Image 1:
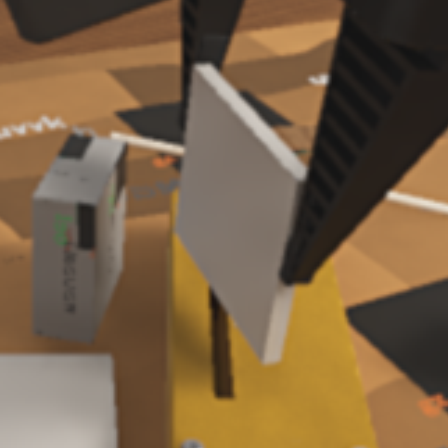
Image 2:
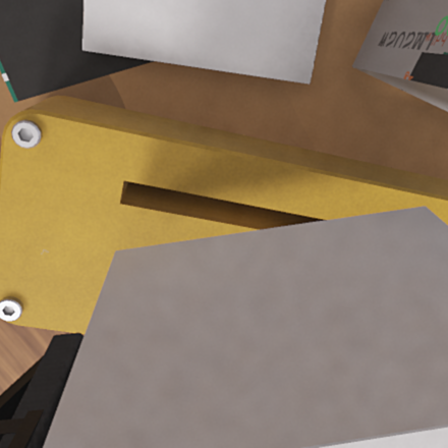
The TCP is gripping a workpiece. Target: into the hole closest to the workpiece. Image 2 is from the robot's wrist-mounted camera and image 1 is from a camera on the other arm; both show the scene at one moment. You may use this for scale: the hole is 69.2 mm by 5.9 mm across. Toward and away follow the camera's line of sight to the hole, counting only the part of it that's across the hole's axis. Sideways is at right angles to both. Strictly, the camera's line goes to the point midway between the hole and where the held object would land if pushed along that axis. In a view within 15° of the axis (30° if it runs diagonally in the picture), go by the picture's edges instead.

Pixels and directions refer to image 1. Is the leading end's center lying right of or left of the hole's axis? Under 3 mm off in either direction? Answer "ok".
ok
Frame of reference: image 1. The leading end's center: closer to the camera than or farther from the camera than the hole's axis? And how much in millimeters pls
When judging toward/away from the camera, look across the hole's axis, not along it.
0.0 mm
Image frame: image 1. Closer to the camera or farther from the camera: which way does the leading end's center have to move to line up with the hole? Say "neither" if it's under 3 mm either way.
neither
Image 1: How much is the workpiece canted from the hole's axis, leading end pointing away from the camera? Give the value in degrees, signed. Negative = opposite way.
+1
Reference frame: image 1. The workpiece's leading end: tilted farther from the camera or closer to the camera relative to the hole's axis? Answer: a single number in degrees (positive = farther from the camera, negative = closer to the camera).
+1
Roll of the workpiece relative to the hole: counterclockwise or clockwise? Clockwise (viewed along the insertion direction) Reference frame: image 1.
counterclockwise
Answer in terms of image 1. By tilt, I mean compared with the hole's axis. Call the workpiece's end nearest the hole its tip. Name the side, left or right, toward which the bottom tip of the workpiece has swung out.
left
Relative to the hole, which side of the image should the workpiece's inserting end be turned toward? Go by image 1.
Right
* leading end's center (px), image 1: (222, 291)
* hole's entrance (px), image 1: (219, 324)
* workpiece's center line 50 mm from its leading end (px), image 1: (245, 143)
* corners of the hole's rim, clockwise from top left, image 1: (207, 262), (224, 263), (234, 399), (213, 398)
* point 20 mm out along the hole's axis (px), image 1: (225, 270)
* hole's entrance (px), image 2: (264, 219)
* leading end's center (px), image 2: (272, 238)
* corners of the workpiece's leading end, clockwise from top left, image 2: (115, 250), (424, 205), (424, 227), (120, 271)
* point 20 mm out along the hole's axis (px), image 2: (278, 254)
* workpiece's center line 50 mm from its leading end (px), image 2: (325, 406)
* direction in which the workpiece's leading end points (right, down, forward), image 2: [-0.08, -0.37, 0.92]
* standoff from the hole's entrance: 12.3 mm
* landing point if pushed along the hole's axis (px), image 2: (264, 218)
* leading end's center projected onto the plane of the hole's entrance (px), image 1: (218, 324)
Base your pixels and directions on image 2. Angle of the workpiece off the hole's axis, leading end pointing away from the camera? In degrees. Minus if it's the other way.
-1
